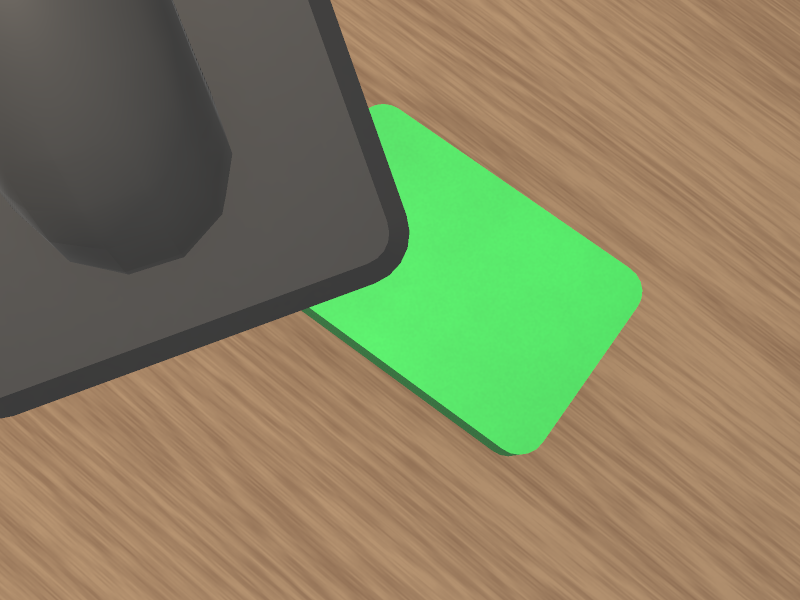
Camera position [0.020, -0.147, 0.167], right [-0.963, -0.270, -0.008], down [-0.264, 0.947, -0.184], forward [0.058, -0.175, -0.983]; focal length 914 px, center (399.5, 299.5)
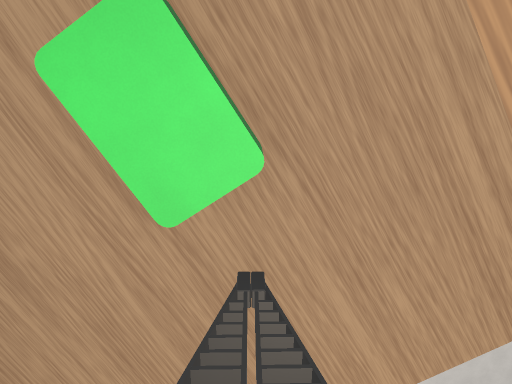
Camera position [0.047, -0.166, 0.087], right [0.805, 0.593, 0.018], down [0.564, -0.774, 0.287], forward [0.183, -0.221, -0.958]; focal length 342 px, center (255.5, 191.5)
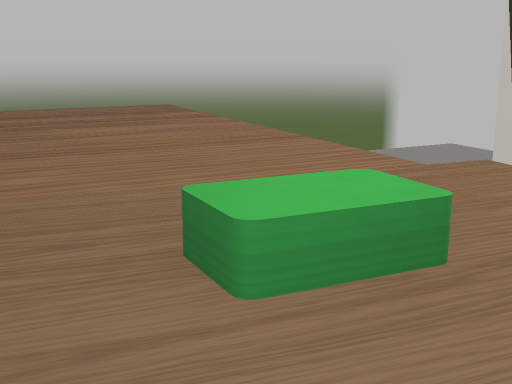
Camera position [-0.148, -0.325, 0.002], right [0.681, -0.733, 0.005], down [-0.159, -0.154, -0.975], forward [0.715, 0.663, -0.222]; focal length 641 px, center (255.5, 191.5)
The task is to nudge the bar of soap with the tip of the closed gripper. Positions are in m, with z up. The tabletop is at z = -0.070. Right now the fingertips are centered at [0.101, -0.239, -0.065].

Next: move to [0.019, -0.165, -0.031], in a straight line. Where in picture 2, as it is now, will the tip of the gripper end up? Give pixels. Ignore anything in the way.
[179, 32]

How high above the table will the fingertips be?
0.039 m

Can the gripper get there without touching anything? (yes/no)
no
